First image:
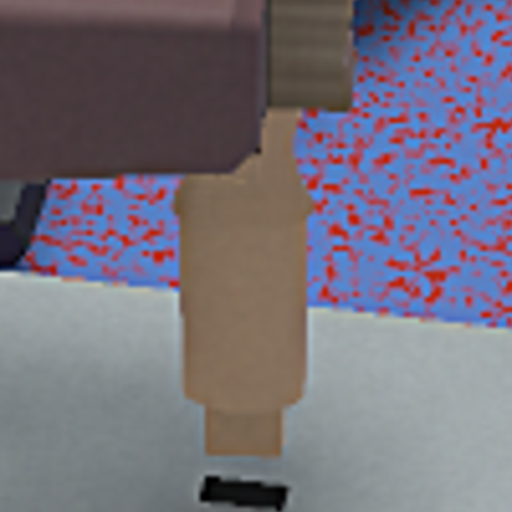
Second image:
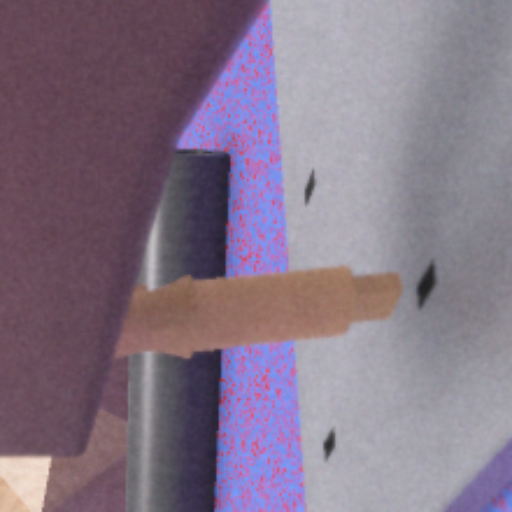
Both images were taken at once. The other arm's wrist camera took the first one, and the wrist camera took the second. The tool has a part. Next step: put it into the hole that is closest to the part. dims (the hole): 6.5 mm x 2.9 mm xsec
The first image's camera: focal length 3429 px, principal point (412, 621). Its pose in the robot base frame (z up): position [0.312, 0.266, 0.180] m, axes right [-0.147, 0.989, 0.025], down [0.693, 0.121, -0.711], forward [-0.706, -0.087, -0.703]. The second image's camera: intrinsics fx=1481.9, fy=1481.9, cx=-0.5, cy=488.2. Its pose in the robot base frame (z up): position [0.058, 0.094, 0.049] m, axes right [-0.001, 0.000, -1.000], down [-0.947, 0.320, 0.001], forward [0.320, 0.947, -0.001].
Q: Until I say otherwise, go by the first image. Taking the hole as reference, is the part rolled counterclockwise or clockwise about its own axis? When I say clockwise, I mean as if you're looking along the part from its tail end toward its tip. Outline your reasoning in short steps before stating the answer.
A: Across its tip, its midline runs from (205, 446) to (282, 450)
Matched to the hole, that would run from (206, 444) to (282, 452)
So it's rolled about 6° counterclockwise
Answer: Counterclockwise
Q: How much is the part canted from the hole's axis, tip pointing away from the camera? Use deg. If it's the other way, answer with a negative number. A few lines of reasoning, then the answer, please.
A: If it were straight, the part would be seen about 48° from end-on
It's seen about 55° from end-on
Its tail end leans 55 - 48 = 7° farther from the camera, so its tip points closer to the camera
Answer: -7
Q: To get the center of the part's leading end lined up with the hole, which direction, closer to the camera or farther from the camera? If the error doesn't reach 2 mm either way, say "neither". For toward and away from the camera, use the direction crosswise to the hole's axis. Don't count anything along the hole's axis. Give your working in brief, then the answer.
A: The first image: tip at (244, 448), hole at (243, 493)
The second image: tip at (394, 295), hole at (426, 285)
Let g be the gap along the axis, d the offset away from the first image's camera, and s the offset to the right in the first image
s ≈ 0.1 mm
In the first image it looks 3.3 mm out along the axis: 0.74 g + 0.68 d = 3.3
In the second image it looks 3.1 mm out along the axis: 0.96 g - 0.17 d + 0.22 s = 3.1
Solving: g = 3.4 mm, d = 1.1 mm
Answer: neither
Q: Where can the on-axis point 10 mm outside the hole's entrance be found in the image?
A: (242, 392)
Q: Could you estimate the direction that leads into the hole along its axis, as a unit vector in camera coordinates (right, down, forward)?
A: [-0.03, 0.71, 0.70]
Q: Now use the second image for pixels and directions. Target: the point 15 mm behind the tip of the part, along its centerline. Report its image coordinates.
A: (248, 311)
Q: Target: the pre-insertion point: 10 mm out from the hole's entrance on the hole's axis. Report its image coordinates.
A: (327, 285)
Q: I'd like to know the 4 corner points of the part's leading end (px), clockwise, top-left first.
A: (398, 271), (403, 289), (389, 319), (384, 301)
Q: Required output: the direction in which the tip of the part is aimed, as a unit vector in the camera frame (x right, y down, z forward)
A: [0.99, -0.11, 0.06]
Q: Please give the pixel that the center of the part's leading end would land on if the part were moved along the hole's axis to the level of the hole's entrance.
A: (427, 295)
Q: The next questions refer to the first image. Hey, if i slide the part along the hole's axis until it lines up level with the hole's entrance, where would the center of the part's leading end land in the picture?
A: (244, 482)
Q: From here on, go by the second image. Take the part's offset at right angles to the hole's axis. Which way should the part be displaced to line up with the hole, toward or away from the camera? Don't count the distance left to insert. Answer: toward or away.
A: away
